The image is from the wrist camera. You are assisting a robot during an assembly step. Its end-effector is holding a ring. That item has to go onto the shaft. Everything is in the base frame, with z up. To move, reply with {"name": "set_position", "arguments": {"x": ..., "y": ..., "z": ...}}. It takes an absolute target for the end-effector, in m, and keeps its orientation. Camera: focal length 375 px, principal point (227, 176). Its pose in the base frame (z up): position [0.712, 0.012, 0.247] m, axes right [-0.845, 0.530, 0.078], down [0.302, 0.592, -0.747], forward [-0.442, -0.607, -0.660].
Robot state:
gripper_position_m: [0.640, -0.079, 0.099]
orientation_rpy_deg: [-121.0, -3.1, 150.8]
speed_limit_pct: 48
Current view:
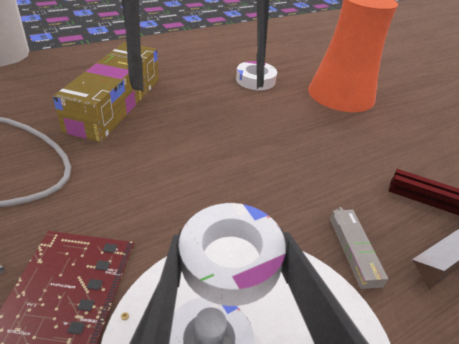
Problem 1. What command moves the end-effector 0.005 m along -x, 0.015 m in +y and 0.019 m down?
{"name": "set_position", "arguments": {"x": 0.635, "y": -0.064, "z": 0.080}}
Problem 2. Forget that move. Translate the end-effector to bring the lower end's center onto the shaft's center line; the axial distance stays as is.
{"name": "set_position", "arguments": {"x": 0.655, "y": -0.070, "z": 0.099}}
